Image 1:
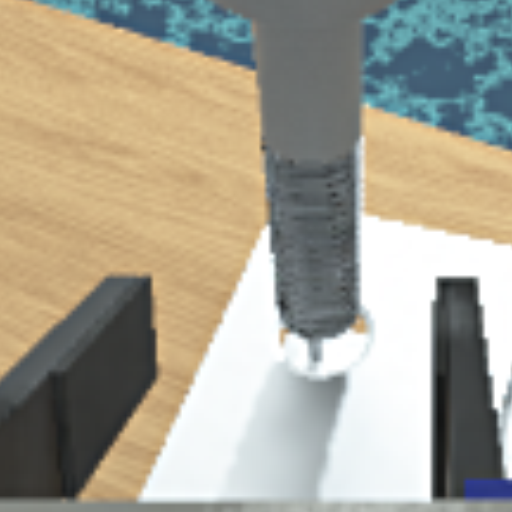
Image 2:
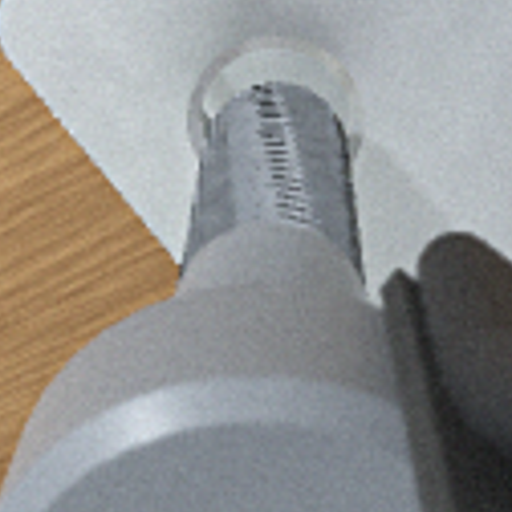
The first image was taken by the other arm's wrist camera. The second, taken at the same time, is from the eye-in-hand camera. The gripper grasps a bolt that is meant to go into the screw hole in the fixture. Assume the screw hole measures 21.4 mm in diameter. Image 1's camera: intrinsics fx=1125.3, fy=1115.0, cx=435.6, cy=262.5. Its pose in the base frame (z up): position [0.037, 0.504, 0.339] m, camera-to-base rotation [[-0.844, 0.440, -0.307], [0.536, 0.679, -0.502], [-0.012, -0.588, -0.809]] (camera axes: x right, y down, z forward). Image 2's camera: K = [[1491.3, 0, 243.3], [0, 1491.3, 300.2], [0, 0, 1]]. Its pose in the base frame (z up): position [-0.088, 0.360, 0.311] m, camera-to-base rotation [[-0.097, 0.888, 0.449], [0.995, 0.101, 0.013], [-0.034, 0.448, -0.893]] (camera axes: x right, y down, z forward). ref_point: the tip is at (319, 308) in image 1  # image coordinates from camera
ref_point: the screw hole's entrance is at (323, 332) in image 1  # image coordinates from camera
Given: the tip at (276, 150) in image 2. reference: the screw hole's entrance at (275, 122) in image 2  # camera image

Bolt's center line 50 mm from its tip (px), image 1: (313, 160)
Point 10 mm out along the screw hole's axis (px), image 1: (319, 309)
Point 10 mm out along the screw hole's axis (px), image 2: (274, 147)
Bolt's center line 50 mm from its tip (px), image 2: (271, 282)
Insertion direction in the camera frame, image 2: [0.03, -0.45, 0.89]
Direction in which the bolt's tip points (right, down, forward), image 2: [0.03, -0.37, 0.93]
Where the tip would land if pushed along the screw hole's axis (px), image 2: (277, 123)
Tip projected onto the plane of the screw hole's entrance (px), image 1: (323, 333)
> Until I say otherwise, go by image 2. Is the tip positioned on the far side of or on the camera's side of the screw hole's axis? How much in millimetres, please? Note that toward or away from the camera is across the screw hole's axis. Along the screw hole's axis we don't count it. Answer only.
Far side, 0.1 mm
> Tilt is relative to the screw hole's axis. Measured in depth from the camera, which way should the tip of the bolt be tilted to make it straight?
Toward the camera
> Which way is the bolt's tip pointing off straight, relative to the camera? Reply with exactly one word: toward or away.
away
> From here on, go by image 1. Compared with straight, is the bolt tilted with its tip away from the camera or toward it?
It's tilted with its tip toward the camera.
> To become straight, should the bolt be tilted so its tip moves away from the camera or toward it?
It should be tilted so its tip moves away from the camera.
